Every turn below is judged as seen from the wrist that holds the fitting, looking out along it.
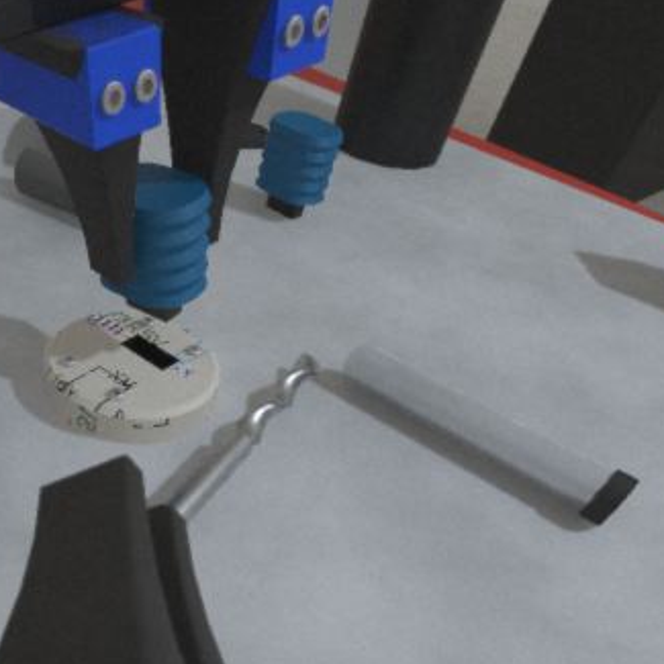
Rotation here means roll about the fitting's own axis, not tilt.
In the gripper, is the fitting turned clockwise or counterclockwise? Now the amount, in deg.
counterclockwise, 11°
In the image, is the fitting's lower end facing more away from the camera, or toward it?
away
